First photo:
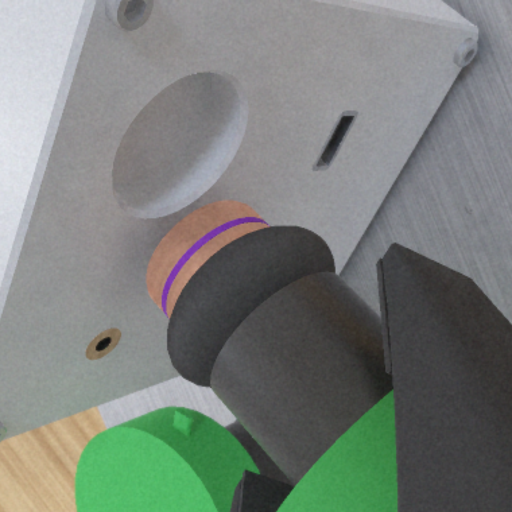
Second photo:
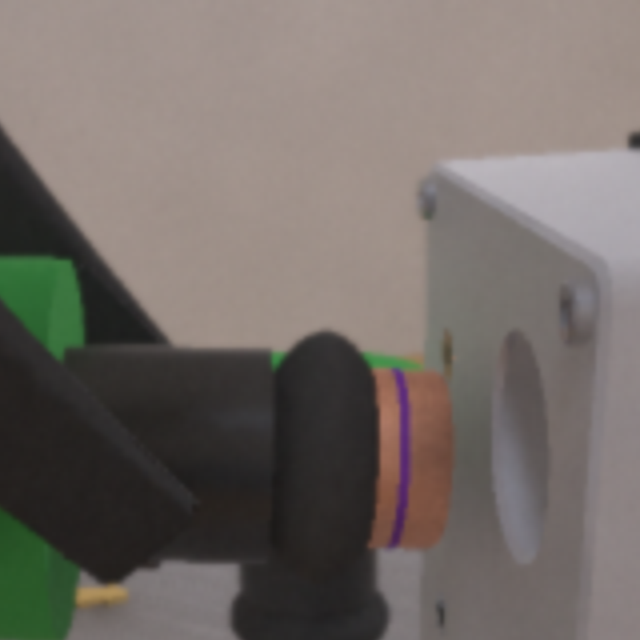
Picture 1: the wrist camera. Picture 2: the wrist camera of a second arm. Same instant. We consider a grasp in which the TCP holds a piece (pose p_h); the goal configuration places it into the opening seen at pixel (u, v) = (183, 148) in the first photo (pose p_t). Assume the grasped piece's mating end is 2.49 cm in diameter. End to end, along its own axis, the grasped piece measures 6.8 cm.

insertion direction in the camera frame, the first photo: [-0.70, -0.67, 0.25]
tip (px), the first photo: (200, 252)
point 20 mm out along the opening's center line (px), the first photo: (264, 223)
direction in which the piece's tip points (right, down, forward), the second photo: [1.00, 0.02, -0.04]

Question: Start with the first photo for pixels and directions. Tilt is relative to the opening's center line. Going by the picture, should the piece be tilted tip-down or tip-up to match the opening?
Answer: tip-down

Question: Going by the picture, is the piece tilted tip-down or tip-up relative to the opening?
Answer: tip-up
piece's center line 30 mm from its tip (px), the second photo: (219, 456)

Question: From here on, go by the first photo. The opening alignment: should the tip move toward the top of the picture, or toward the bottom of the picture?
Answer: up

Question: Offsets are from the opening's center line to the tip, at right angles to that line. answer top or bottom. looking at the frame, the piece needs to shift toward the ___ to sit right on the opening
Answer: top

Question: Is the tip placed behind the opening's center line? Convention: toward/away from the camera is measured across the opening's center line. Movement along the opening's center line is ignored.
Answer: yes

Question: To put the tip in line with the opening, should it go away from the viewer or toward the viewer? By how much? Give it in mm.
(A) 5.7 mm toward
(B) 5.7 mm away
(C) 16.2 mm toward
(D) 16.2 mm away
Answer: C
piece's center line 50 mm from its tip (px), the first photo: (381, 446)
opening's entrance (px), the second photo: (517, 447)
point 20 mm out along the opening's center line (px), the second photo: (352, 456)
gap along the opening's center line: 6.4 mm

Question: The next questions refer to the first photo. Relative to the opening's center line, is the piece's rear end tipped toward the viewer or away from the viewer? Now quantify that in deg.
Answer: toward, 3°
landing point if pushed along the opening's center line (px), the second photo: (483, 457)
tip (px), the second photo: (436, 459)
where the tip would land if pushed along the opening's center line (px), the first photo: (178, 230)

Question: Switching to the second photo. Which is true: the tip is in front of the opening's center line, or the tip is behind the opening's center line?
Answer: behind

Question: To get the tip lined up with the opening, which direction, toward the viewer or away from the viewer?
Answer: toward
